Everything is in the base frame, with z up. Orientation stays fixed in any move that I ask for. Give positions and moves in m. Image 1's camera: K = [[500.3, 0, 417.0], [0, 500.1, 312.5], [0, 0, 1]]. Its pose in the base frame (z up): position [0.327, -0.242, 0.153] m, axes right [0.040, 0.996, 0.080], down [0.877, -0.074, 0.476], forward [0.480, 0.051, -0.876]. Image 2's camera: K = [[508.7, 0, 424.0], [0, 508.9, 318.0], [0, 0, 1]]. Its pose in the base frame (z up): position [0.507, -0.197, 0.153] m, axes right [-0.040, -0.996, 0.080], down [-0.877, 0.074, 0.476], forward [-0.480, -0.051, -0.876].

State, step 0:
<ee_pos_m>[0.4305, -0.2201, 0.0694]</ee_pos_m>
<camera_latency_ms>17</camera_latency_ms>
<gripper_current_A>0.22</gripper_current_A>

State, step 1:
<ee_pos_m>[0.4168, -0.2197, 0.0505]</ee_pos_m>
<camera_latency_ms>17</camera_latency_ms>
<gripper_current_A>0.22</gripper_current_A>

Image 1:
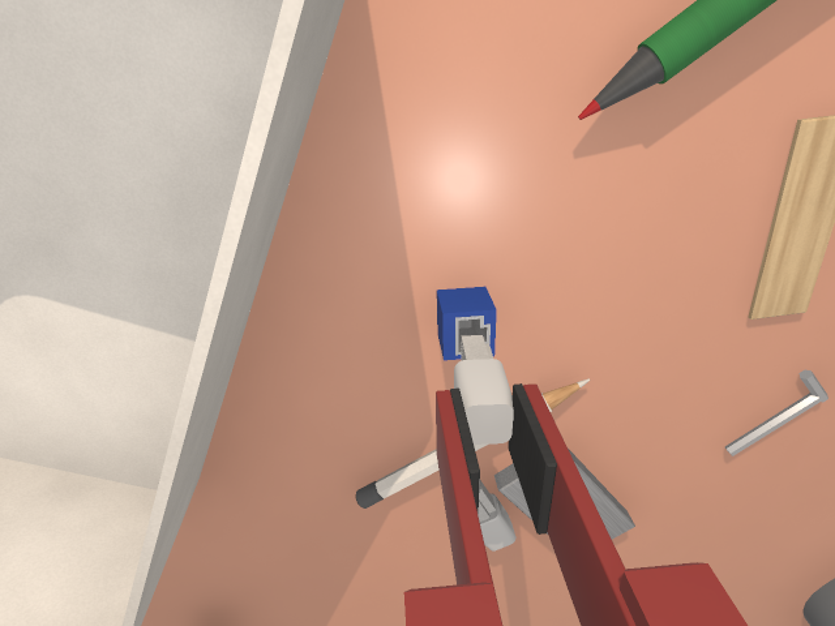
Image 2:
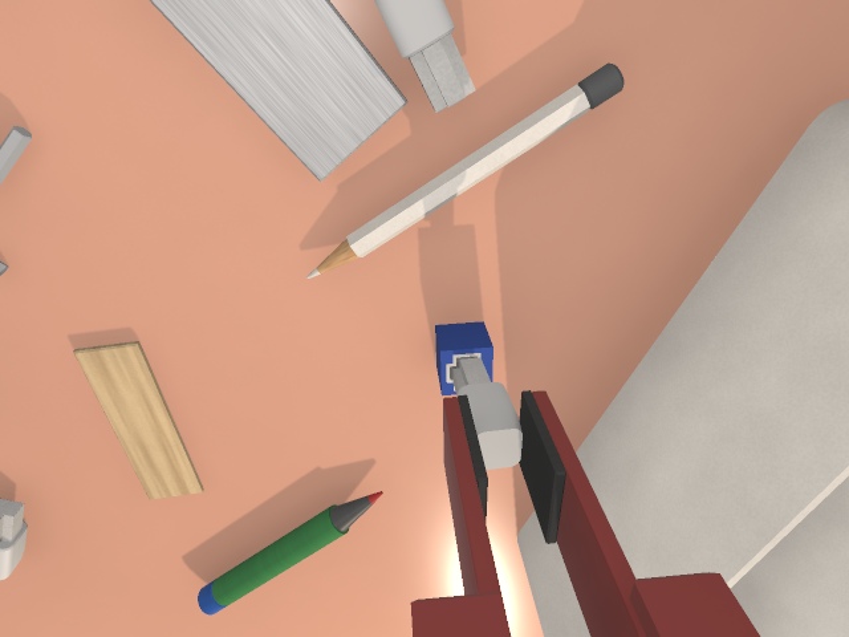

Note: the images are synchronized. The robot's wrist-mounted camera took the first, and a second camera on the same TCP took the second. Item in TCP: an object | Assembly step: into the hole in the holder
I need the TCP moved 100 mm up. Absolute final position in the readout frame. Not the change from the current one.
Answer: [0.4168, -0.2197, 0.1505]
